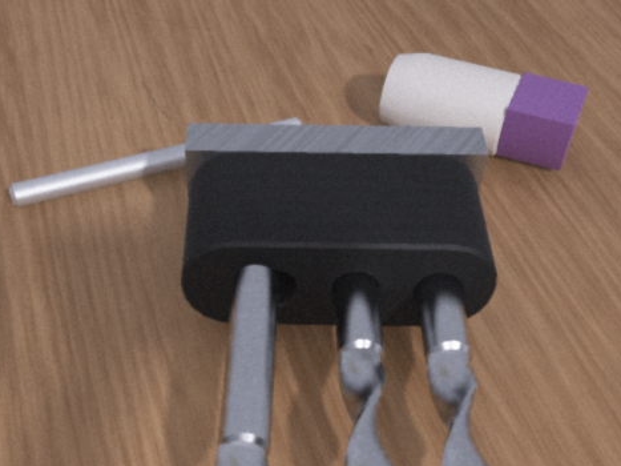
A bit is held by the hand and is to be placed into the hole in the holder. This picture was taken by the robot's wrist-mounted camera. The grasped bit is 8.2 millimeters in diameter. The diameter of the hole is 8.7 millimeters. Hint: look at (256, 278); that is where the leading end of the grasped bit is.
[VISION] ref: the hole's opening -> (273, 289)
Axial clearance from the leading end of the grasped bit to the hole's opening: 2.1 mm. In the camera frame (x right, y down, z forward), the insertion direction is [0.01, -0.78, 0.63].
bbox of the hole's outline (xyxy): [249, 271, 296, 305]
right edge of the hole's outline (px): (296, 289)
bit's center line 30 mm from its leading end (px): (246, 411)
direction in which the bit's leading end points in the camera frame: [0.05, -0.78, 0.63]
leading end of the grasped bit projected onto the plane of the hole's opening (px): (256, 270)
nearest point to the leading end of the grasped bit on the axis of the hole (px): (273, 297)
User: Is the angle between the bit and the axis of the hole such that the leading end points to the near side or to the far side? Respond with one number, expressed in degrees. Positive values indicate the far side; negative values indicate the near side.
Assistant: 0
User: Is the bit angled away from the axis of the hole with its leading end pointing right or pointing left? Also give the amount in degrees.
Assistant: right, 2°
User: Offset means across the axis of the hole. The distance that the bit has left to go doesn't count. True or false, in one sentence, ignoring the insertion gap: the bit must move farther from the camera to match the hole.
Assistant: True, it must move farther from the camera.
